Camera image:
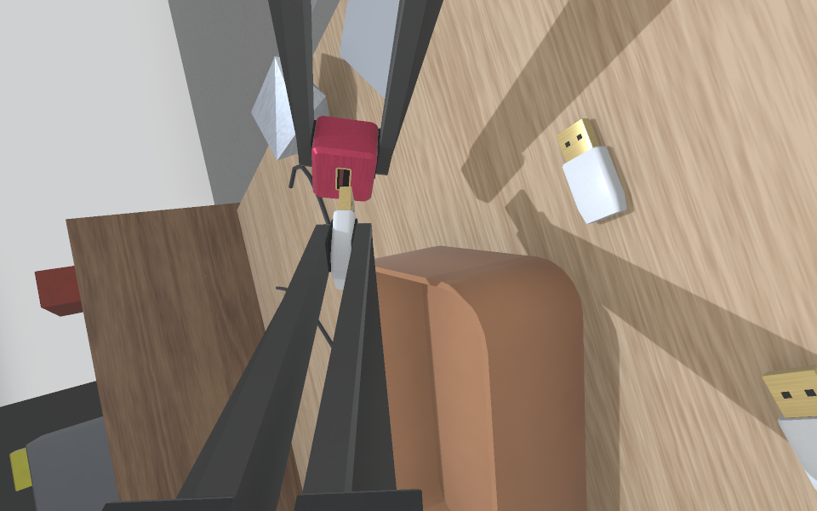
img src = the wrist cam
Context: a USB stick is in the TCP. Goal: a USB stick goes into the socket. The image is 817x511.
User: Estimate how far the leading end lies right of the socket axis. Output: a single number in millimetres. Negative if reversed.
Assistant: +2.2
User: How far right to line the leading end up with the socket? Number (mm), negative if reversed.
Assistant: -2.2
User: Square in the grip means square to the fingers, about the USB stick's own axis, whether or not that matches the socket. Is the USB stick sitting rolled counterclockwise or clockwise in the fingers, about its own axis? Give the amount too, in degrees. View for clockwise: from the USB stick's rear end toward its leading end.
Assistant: 0 degrees
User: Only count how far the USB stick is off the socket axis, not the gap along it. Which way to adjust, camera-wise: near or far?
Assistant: Far.
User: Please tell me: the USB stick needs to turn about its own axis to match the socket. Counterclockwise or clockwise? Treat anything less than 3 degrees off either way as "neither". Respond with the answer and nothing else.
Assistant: clockwise
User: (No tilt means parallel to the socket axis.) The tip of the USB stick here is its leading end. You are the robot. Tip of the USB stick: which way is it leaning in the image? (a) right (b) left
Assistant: b
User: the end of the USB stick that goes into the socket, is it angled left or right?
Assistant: left
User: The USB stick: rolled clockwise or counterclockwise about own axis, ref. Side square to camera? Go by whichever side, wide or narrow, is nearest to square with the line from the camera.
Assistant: counterclockwise
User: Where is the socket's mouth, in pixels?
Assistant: [343, 179]
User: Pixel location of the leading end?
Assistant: [347, 196]
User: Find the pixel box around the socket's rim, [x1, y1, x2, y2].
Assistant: [336, 168, 350, 190]
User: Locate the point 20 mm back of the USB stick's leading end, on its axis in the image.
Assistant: [345, 240]
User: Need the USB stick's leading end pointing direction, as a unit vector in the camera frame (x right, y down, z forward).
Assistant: [-0.04, -0.86, 0.50]
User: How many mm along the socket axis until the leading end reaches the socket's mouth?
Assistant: 8.9 mm
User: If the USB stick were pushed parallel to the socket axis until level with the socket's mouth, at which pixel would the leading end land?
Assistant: [349, 178]
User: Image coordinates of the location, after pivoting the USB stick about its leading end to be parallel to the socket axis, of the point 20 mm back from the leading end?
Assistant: [343, 240]
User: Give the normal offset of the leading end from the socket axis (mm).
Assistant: 2.5
